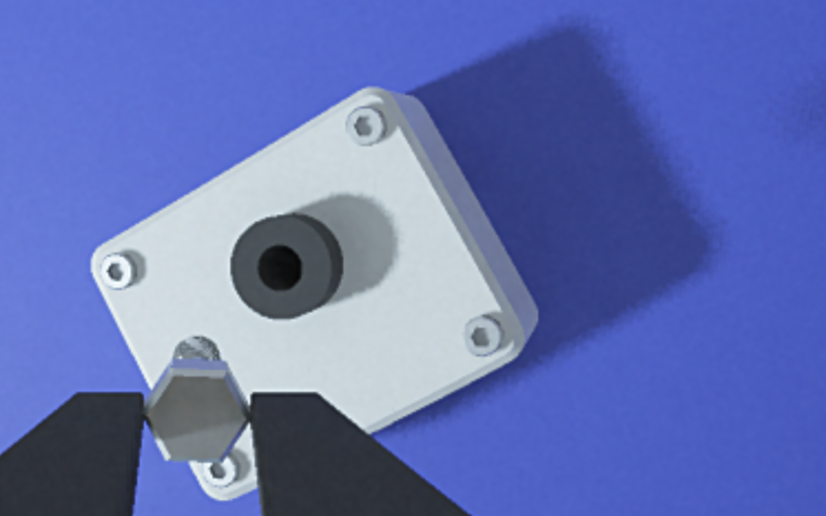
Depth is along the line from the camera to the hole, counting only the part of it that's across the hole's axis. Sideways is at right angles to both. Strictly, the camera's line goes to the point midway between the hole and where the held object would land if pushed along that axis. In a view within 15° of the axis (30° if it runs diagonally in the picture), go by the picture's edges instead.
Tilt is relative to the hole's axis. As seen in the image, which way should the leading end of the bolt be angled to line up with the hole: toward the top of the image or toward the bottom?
bottom

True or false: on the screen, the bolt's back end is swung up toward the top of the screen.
False

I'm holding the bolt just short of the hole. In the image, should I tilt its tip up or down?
Down

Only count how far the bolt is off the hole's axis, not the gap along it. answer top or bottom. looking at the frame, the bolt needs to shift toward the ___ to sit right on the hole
top

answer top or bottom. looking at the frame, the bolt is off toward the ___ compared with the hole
bottom

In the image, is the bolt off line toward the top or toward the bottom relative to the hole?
Toward the bottom

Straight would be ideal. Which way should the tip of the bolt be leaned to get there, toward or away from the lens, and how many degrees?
Toward the lens, 20°

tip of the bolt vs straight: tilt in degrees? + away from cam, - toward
+20°
